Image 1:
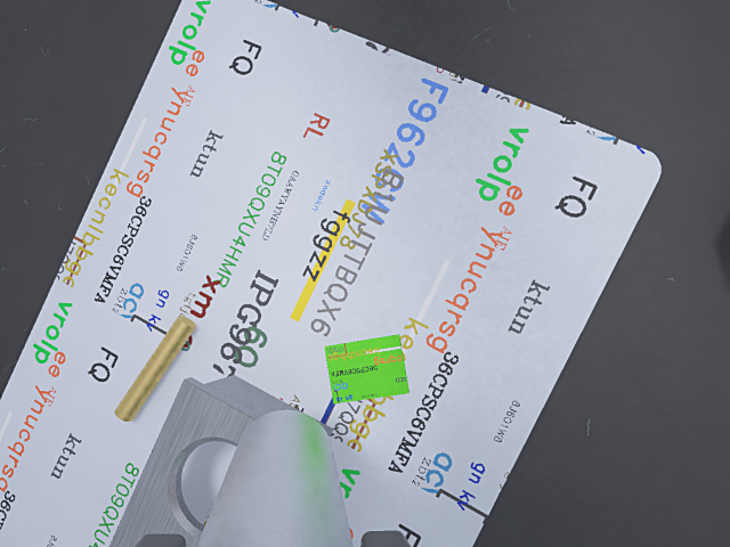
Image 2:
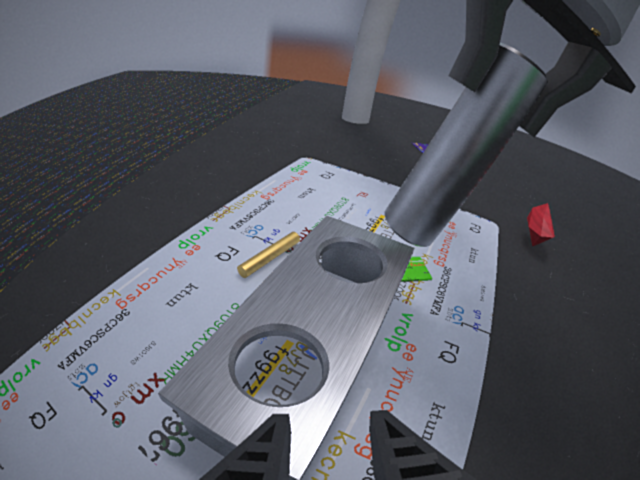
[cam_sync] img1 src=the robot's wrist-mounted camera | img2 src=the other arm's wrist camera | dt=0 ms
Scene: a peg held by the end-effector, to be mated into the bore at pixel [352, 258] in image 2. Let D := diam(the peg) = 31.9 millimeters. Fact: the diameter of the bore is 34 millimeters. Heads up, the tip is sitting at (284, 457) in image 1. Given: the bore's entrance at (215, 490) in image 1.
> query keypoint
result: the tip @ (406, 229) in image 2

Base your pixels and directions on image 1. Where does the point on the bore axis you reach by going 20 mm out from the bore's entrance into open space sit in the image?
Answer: (186, 511)

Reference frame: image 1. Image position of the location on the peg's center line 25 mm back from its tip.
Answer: (282, 483)

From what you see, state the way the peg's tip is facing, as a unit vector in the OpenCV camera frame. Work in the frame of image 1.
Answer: [-0.11, 0.03, 0.99]

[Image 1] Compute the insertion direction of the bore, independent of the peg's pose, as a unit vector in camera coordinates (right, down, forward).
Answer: [0.21, 0.05, 0.98]

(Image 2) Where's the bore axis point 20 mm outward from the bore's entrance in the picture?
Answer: (359, 226)

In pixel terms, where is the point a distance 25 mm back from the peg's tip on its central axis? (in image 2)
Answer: (432, 194)

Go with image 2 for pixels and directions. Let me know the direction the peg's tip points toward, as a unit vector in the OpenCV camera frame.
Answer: [-0.43, 0.72, 0.55]

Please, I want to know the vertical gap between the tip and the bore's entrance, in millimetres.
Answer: 10.8 mm

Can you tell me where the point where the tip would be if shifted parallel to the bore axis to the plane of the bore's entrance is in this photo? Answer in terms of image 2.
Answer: (401, 244)

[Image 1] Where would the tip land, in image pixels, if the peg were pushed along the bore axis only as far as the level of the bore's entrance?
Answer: (295, 448)

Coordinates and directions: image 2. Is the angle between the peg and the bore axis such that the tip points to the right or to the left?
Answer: left

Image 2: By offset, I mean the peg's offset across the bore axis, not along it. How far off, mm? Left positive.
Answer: -24.3 mm

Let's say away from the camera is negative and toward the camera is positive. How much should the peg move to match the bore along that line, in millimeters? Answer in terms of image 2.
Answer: +24.5 mm

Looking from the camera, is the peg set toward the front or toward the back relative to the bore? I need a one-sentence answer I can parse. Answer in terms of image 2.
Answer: It is set toward the back.
